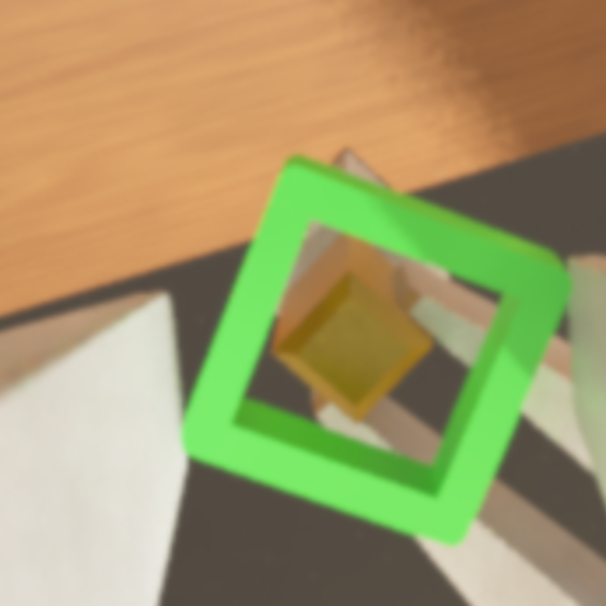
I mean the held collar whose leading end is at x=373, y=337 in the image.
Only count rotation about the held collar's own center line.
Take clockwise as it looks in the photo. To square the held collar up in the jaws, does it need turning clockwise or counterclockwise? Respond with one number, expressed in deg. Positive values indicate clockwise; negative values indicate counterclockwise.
-26.3

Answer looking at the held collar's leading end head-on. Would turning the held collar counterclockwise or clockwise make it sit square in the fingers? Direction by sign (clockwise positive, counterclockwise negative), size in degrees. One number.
26.3

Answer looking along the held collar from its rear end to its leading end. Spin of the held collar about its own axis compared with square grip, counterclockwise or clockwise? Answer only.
clockwise

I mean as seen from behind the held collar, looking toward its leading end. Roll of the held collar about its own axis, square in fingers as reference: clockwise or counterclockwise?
clockwise
